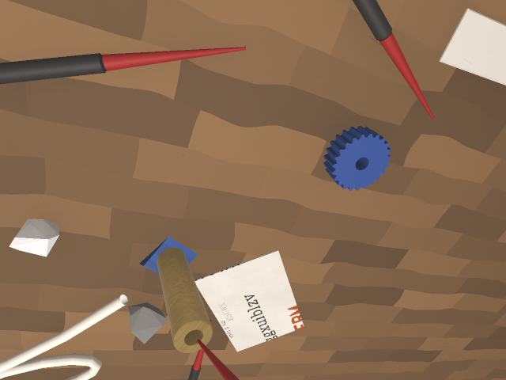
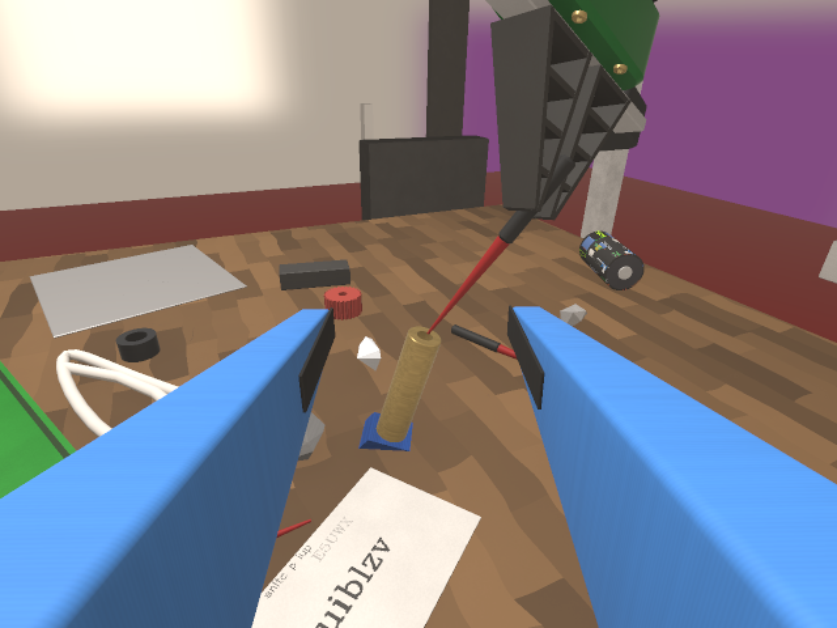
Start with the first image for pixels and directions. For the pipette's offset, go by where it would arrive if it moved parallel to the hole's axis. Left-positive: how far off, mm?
-1.2 mm
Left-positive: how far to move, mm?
1.2 mm
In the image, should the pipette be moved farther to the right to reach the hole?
No
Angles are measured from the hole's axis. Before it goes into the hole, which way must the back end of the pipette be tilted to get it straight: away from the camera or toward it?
The back end must be tilted 11° away from the camera.
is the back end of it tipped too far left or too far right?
right
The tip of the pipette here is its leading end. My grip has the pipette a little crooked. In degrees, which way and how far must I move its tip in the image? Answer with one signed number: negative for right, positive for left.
-14°
